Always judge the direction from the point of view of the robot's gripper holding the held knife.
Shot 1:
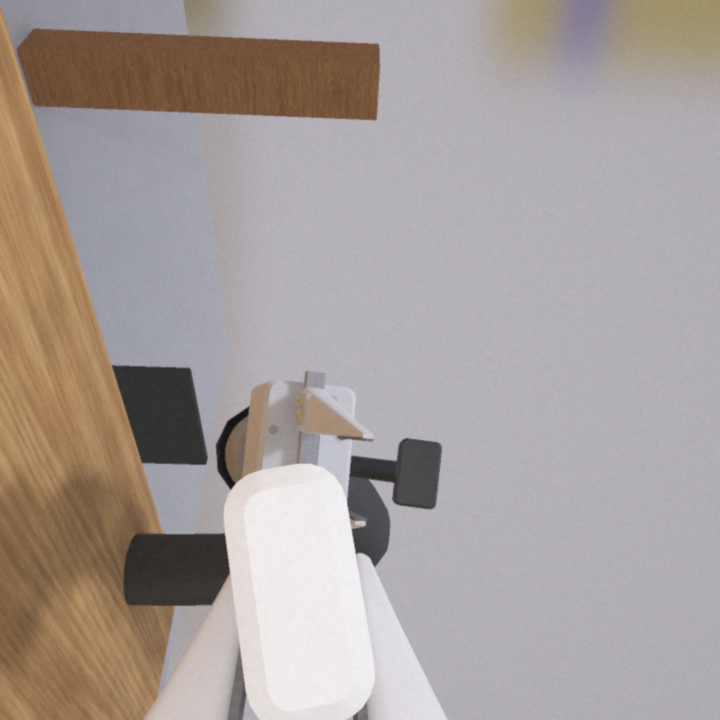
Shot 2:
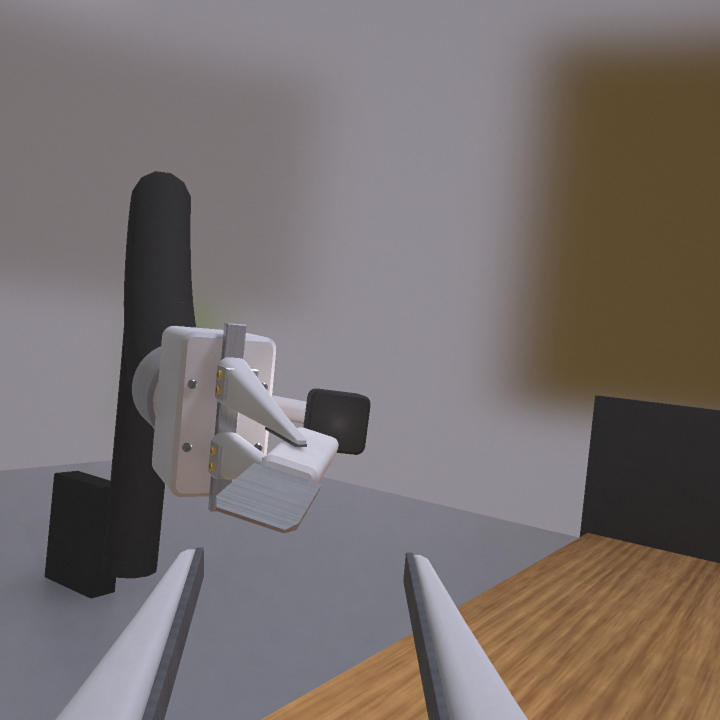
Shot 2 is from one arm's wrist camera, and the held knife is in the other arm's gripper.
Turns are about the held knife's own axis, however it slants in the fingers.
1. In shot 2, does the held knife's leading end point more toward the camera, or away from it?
Toward

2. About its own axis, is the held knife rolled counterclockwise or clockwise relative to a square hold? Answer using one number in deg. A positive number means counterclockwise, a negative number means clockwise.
12
